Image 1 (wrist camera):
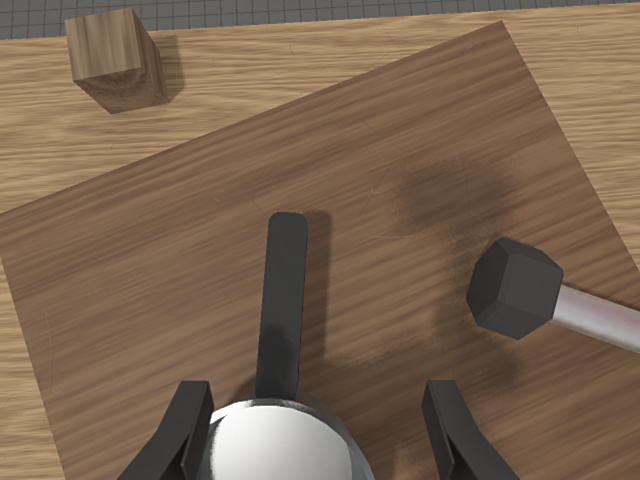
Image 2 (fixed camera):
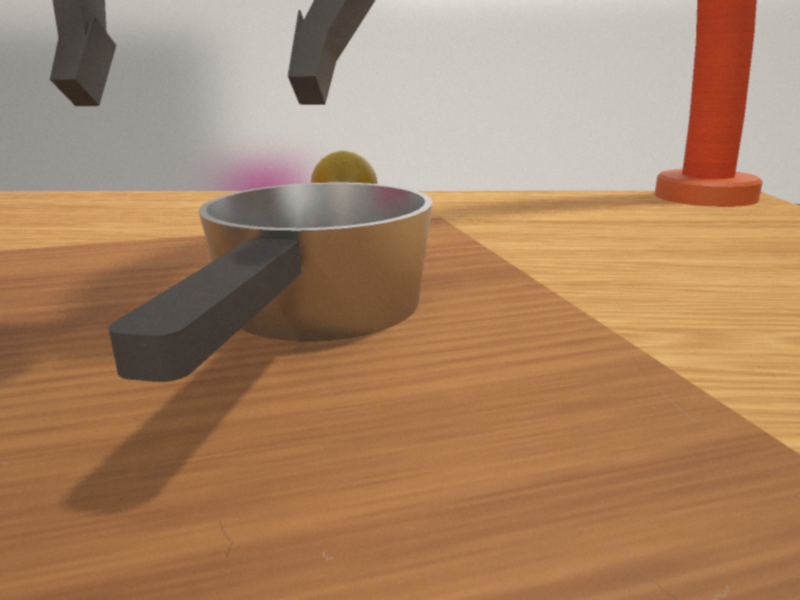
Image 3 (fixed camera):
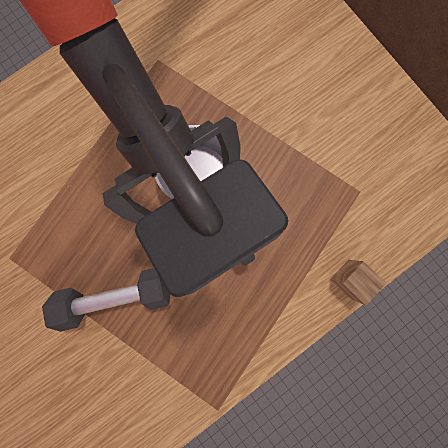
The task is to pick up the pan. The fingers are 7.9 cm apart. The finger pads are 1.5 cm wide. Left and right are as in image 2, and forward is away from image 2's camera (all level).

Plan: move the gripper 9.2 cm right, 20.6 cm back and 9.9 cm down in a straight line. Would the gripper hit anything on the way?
Yes
